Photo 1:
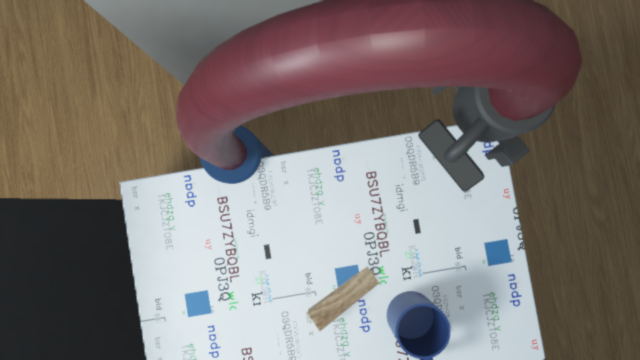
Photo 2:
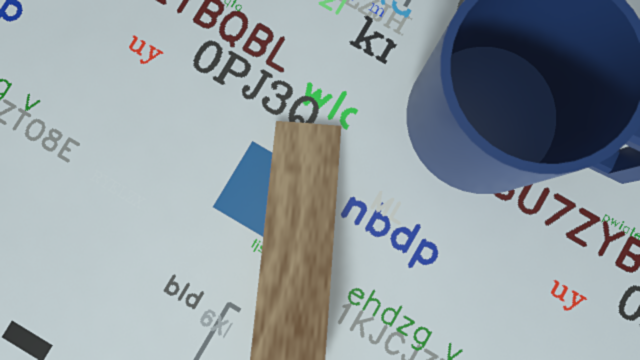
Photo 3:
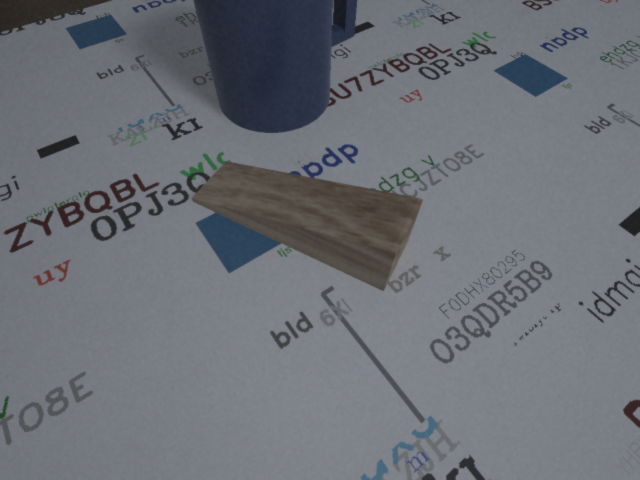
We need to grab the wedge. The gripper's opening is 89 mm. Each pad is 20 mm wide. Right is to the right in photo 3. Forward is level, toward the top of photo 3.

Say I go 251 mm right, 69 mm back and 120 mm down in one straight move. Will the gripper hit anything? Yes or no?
No
